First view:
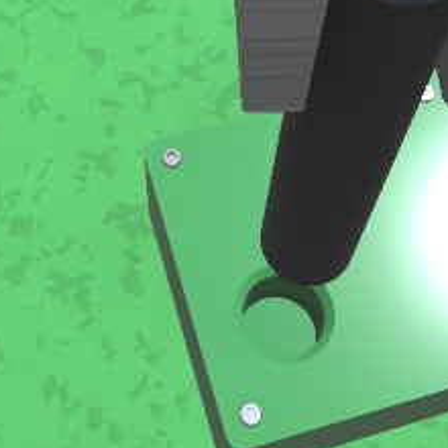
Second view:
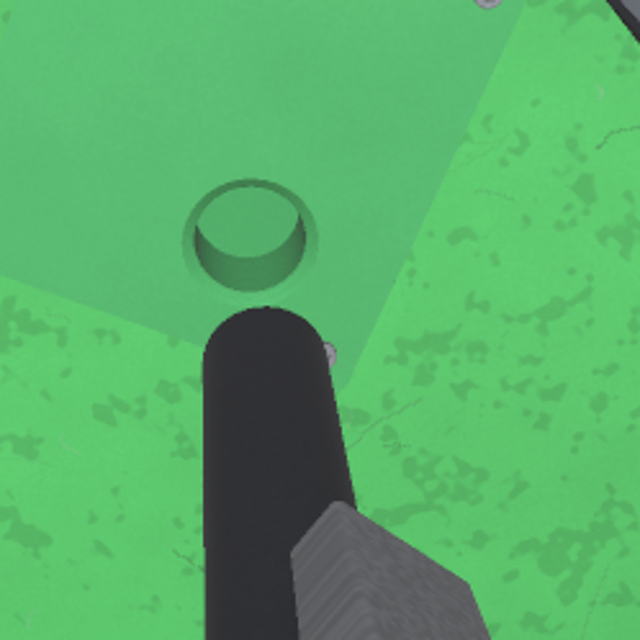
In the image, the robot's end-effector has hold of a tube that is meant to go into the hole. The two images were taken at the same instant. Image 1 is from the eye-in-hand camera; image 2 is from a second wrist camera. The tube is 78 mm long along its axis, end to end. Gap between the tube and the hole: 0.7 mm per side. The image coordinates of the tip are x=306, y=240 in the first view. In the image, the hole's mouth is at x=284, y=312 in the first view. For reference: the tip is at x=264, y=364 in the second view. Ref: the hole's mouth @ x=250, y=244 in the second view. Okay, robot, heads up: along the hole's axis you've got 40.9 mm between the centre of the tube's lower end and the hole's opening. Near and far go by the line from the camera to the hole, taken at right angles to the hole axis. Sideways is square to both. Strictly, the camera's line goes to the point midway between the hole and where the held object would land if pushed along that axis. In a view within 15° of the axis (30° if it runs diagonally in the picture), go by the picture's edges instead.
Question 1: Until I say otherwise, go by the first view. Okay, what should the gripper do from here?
It's lined up and straight, so slide it straight in.

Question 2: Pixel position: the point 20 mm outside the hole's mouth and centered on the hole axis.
x=294, y=279

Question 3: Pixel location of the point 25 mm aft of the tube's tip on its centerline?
x=326, y=175

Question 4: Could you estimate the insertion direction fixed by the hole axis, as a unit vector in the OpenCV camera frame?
[0.01, 0.53, 0.85]

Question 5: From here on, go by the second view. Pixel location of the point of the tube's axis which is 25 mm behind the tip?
x=275, y=464

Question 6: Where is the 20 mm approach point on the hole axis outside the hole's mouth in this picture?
x=255, y=295

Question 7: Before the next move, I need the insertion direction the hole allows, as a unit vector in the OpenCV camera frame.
[0.00, -0.33, 0.94]

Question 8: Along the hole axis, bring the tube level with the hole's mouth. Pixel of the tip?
x=252, y=246

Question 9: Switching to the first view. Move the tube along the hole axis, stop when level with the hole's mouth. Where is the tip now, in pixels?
x=284, y=315
